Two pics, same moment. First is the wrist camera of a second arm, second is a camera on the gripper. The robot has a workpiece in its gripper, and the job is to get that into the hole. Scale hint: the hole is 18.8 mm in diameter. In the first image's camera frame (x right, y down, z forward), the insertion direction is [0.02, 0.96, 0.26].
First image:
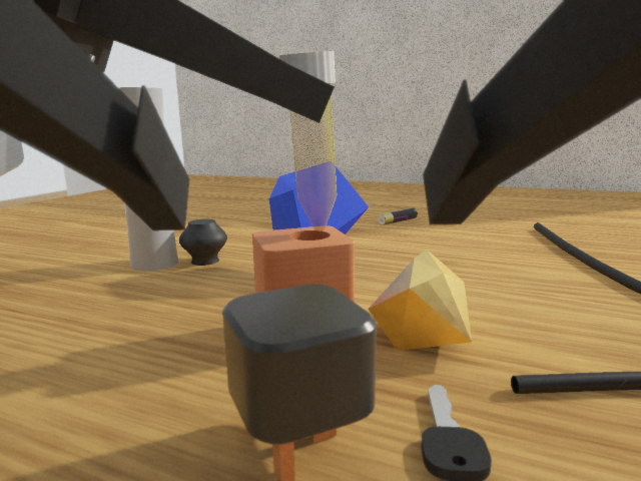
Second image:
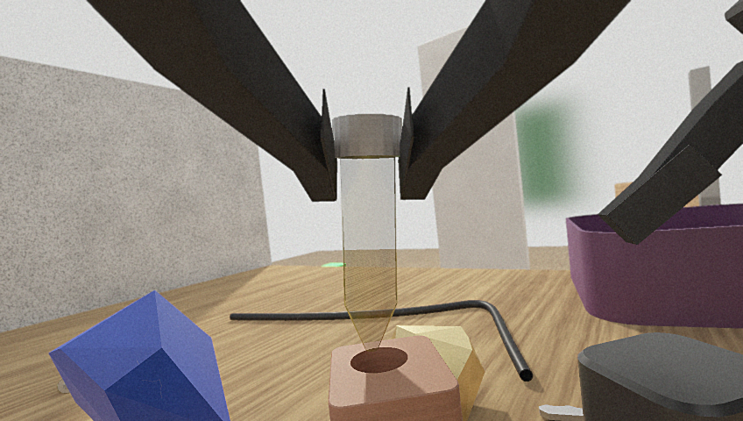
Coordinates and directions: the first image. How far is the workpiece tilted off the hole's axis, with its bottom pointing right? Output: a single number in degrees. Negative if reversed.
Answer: 3

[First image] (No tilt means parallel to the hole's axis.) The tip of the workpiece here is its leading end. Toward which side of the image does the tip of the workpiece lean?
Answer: Right

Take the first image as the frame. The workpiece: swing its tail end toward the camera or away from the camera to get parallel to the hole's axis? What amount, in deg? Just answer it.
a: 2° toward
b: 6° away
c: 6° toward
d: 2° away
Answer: b

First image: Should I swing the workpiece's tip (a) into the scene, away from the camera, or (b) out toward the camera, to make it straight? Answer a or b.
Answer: b

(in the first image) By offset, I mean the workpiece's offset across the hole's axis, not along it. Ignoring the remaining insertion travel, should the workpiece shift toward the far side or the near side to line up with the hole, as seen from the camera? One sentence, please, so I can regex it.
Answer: It should shift toward the near side.
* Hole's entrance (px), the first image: x=309, y=235
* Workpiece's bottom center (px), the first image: x=319, y=229
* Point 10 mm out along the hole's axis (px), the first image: x=309, y=213
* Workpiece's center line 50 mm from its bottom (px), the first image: x=311, y=118
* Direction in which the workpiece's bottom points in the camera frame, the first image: [0.08, 0.93, 0.36]
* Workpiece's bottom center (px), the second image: x=371, y=348
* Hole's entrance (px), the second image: x=379, y=359
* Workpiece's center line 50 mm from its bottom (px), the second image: x=368, y=200
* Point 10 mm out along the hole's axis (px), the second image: x=375, y=328
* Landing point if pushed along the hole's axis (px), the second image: x=372, y=353
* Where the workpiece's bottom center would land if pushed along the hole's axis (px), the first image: x=319, y=233

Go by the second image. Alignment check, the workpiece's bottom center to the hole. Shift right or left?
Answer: Right

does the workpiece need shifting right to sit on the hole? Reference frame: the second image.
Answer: yes
